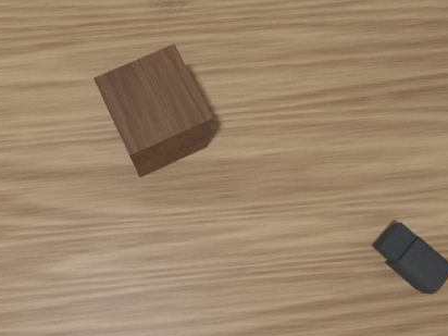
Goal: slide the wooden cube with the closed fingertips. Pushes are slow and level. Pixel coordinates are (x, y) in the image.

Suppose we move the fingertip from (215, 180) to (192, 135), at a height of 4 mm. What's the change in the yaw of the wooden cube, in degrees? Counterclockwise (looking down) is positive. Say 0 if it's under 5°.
32
